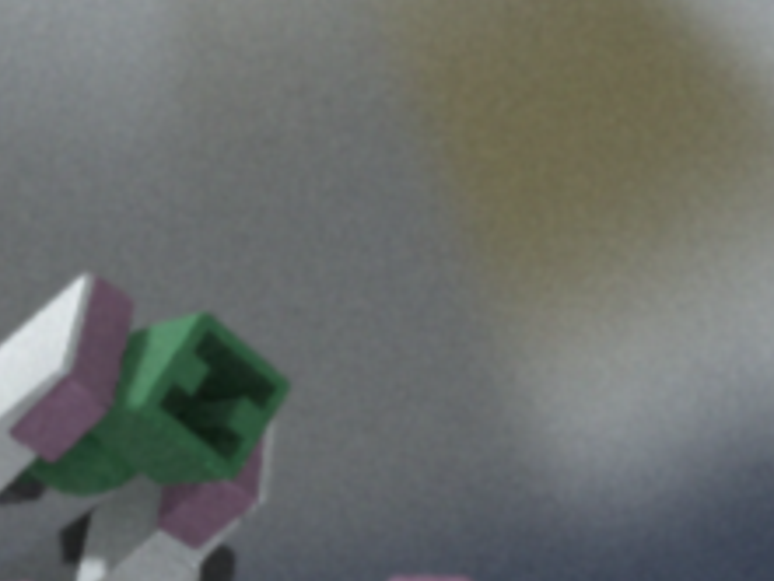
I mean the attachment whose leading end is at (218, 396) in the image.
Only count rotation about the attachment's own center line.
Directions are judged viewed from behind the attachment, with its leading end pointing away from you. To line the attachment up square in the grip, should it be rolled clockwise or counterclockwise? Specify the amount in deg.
6° clockwise
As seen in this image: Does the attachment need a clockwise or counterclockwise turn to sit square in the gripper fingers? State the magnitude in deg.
6° counterclockwise
